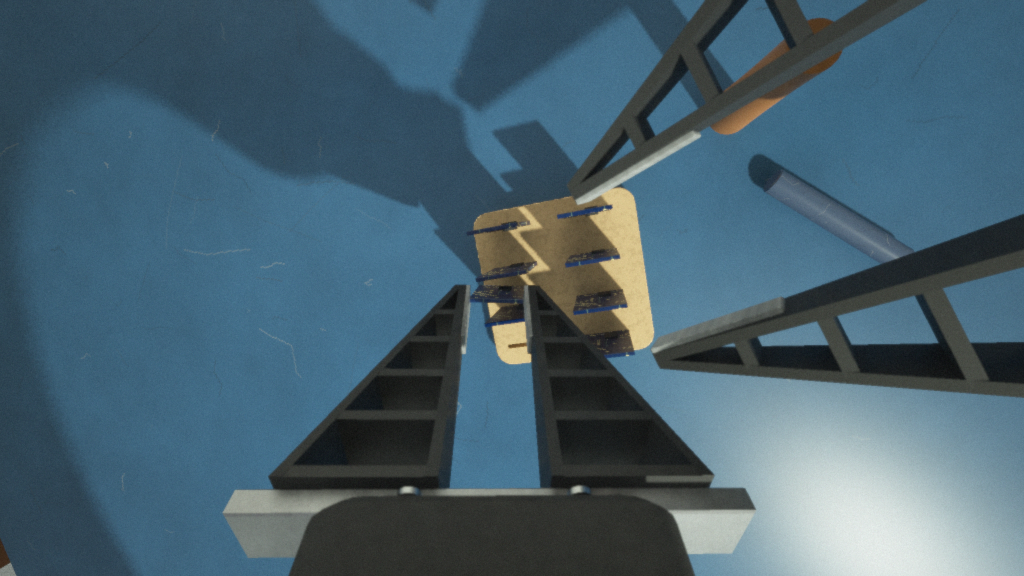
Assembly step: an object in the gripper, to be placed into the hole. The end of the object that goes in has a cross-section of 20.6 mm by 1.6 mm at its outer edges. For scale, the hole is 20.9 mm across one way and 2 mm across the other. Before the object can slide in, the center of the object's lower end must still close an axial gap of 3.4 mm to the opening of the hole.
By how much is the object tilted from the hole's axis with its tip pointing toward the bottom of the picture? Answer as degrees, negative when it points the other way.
1
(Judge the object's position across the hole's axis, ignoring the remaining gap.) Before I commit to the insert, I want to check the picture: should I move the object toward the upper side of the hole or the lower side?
Move it toward the lower side in the picture.
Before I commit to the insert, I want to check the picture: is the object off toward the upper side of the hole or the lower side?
It's off toward the upper side in the picture.
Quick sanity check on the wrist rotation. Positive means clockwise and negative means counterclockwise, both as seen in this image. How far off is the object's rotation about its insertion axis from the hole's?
11°
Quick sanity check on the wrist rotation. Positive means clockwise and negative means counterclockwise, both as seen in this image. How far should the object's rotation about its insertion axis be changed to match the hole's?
-11°
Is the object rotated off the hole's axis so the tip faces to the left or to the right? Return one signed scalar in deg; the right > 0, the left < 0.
-9
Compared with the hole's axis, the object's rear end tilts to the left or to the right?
right
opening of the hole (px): (529, 344)
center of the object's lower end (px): (501, 286)
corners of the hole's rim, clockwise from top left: (507, 344), (550, 339), (551, 343), (508, 348)
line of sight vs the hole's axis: 19°
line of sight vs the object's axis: 9°
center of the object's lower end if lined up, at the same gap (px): (528, 346)
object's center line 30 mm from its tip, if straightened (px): (485, 298)
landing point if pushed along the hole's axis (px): (503, 285)
